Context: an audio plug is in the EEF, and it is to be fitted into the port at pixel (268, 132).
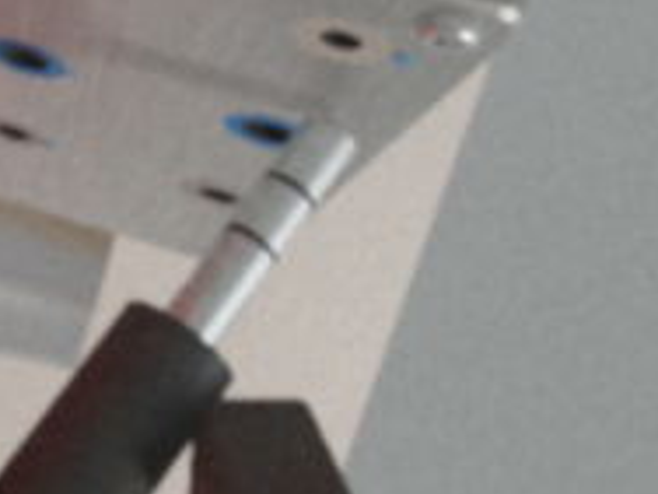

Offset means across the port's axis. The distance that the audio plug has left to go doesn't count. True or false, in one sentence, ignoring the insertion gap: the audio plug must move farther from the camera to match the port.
True, it must move farther from the camera.
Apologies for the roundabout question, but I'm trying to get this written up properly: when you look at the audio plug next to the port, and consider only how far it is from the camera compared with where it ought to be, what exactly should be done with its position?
Move it farther from the camera
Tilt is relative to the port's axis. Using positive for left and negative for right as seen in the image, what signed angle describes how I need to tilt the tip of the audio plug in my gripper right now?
20°
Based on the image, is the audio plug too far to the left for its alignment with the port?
No
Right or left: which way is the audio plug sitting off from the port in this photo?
right
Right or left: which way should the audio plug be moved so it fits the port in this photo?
left
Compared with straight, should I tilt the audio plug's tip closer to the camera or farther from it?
Closer to the camera.
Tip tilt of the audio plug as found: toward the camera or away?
As found, the tip is tilted 8° away from the camera.
